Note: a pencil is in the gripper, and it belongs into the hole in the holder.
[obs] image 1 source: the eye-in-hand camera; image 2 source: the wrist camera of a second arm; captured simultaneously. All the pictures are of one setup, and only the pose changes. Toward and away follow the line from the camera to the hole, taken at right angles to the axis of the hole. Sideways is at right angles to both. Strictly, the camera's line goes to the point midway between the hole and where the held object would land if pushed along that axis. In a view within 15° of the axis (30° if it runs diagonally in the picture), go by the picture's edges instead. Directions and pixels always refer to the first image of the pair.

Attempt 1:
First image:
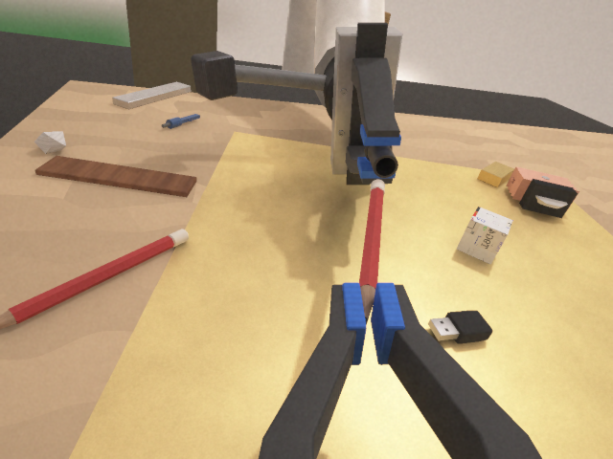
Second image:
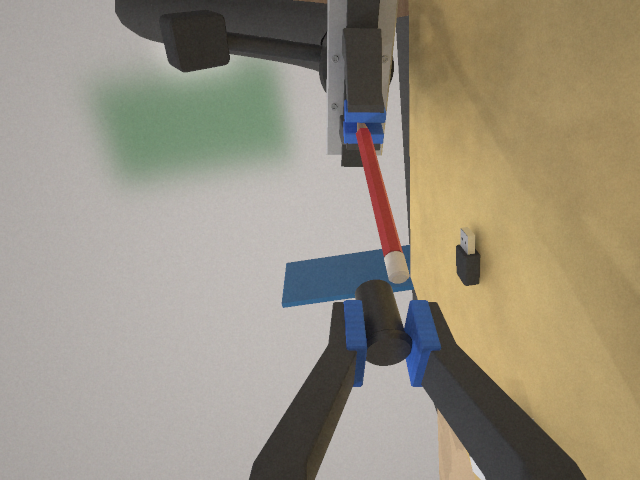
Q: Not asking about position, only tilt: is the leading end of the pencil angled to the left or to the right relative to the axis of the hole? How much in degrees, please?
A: Right, 10°
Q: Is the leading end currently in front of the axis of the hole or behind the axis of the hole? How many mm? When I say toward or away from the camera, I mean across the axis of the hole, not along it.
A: Behind, 7.9 mm
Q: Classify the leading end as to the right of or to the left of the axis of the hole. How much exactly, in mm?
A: Left, 8.3 mm

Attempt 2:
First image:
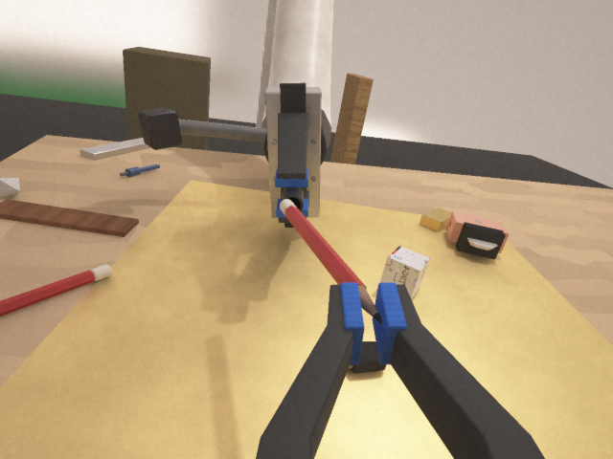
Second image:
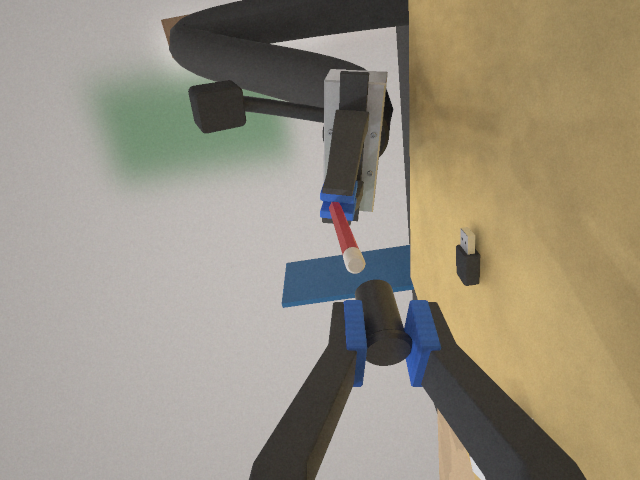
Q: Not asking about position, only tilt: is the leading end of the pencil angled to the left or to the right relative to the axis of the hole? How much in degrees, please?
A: Left, 19°
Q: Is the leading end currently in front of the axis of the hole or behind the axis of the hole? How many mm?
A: In front, 5.0 mm
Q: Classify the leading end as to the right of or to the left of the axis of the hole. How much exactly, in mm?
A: Left, 4.1 mm

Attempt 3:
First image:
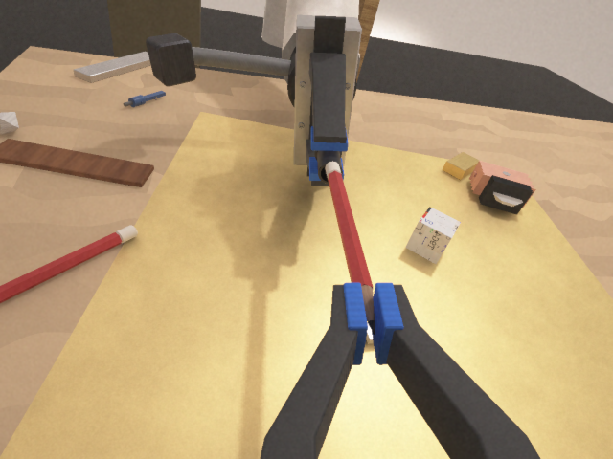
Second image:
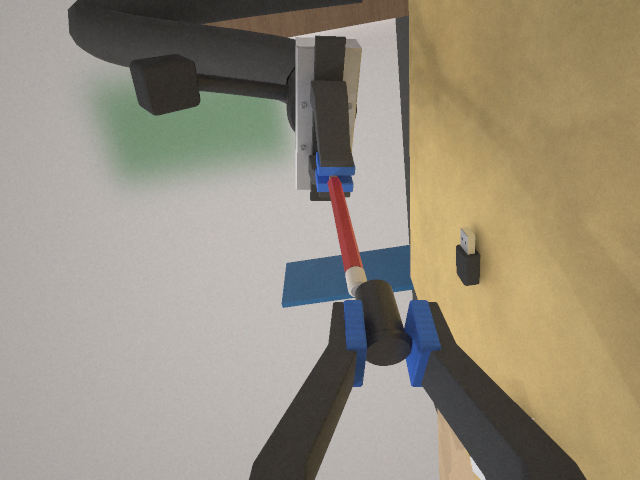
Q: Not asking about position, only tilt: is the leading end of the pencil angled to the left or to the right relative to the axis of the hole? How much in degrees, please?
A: Left, 4°
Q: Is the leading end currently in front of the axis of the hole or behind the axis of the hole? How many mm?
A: In front, 5.4 mm
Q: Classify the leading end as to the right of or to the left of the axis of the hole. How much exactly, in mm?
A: Right, 1.4 mm

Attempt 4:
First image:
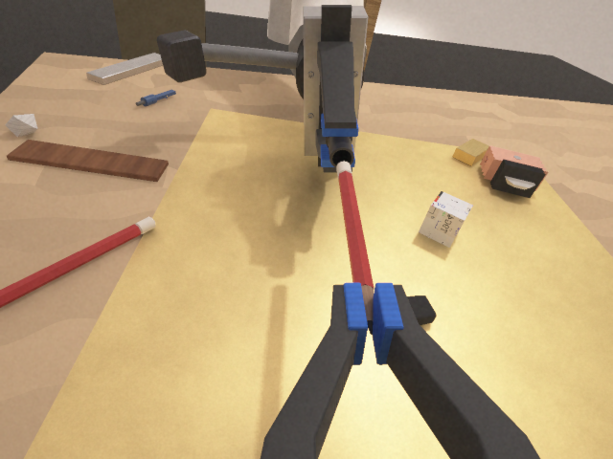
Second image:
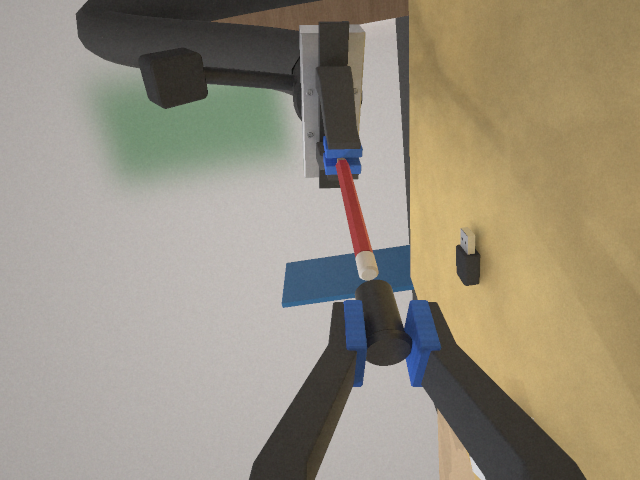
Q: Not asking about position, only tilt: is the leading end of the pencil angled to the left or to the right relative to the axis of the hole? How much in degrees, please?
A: 0°
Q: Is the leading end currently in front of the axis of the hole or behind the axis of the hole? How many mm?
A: 0.0 mm
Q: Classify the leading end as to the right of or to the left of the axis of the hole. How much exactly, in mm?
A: 0.0 mm

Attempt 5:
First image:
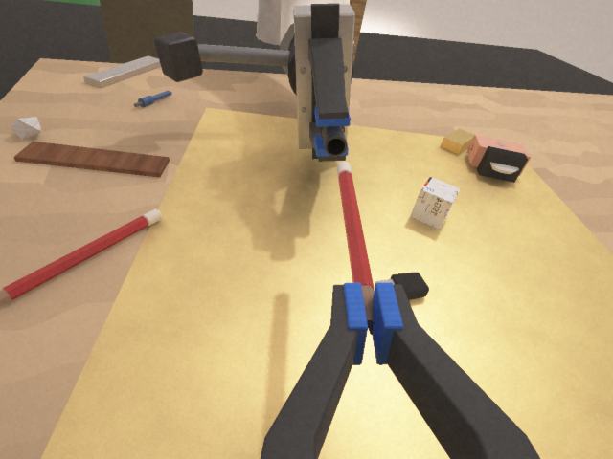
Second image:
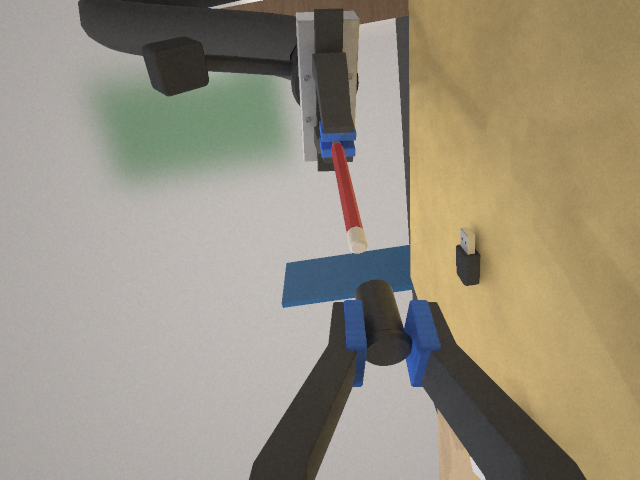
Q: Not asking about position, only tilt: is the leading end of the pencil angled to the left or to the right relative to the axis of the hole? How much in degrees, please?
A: Right, 2°
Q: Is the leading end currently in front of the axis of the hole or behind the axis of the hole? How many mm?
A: In front, 1.1 mm
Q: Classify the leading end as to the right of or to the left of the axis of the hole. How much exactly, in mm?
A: Right, 1.7 mm

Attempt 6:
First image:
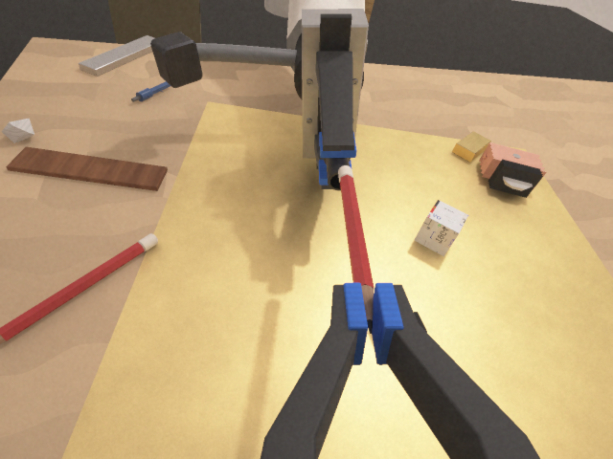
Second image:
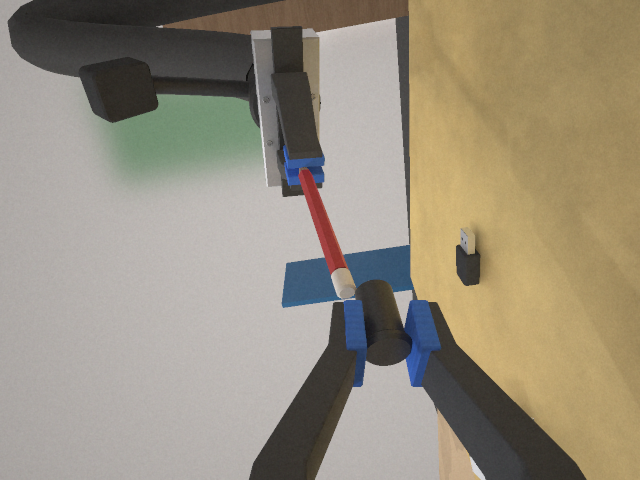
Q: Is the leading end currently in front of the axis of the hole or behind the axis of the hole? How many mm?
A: In front, 9.6 mm
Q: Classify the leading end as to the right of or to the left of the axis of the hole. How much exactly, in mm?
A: Right, 4.0 mm
